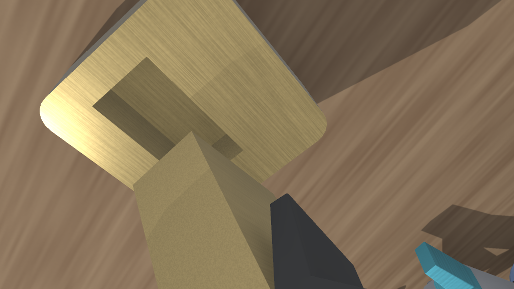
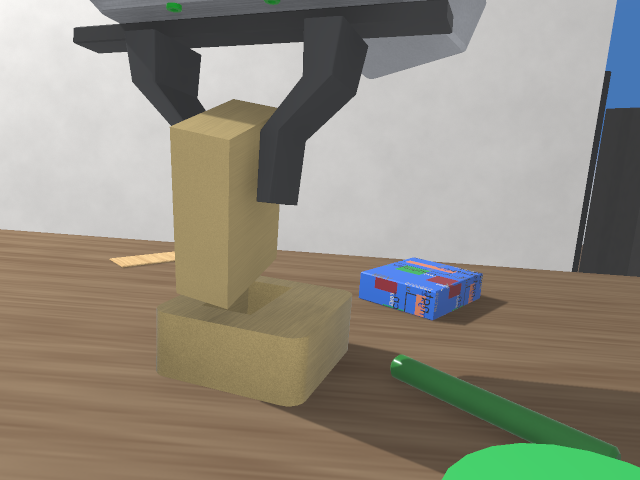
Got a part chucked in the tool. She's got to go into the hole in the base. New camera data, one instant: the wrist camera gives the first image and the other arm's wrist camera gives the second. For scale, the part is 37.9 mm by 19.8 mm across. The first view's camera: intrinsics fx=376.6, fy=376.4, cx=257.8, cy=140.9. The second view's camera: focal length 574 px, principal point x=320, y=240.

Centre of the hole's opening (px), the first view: x=172, y=129
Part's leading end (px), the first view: x=211, y=189
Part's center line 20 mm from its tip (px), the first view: x=237, y=246
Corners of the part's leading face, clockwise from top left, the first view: x=132, y=185, x=191, y=130, x=273, y=193, x=226, y=234
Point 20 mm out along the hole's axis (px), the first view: x=169, y=169
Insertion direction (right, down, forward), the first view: [-0.16, -0.50, 0.85]
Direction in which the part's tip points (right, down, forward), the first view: [-0.40, -0.57, 0.72]
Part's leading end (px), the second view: x=229, y=274
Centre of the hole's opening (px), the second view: x=249, y=295
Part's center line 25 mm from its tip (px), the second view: x=230, y=212
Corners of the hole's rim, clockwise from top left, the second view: x=201, y=305, x=248, y=280, x=292, y=287, x=250, y=314
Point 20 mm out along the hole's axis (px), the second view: x=252, y=246
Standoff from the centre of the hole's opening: 12.4 mm
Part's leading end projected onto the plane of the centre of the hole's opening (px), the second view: x=228, y=307
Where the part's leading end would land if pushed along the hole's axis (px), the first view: x=209, y=165
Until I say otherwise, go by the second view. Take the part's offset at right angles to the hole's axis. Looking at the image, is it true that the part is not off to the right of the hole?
Yes
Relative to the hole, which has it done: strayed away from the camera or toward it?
toward
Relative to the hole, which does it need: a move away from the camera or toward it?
away
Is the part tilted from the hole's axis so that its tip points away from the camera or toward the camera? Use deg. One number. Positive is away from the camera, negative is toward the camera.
16
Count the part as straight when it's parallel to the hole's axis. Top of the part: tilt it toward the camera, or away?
Away
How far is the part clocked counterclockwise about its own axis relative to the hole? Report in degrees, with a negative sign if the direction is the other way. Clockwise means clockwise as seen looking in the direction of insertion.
0
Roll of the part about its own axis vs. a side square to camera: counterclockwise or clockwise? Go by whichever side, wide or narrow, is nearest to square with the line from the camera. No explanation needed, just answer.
Clockwise
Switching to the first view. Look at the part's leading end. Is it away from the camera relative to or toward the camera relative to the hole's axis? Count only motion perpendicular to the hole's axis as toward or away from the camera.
Away
